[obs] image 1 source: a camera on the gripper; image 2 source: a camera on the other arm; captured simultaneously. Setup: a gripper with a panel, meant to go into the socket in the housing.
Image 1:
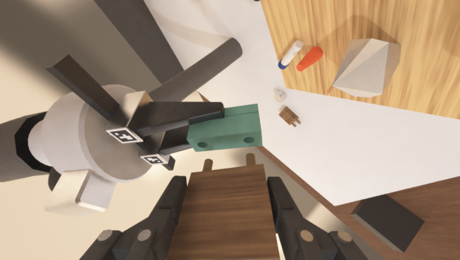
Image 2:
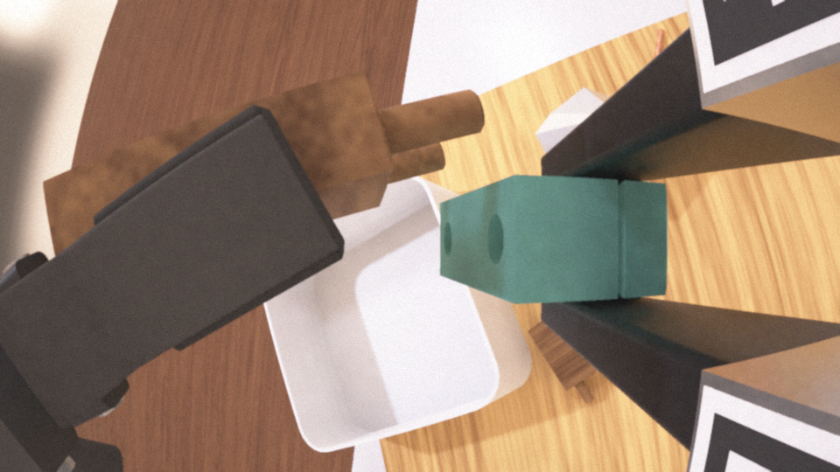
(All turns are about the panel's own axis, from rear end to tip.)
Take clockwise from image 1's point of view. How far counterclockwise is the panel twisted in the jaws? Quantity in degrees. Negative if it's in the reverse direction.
14
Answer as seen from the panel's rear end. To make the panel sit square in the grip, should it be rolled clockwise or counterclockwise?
clockwise
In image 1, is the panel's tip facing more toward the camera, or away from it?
away
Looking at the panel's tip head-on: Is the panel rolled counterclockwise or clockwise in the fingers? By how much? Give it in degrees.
14° clockwise
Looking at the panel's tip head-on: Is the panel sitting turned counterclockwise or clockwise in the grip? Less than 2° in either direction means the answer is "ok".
clockwise
